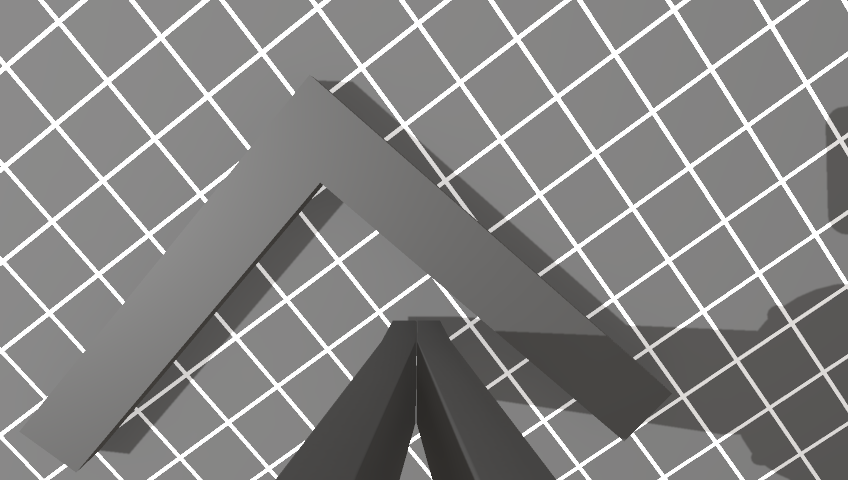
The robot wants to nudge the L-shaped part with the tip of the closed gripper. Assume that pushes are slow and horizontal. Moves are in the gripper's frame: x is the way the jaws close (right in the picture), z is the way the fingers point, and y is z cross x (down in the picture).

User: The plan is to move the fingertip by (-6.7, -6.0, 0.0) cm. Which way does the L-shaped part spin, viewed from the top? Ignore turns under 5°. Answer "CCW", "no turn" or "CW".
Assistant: no turn

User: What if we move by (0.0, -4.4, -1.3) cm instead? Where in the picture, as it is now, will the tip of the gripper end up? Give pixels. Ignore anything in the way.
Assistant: (416, 203)

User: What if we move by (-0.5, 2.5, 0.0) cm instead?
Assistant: (398, 442)
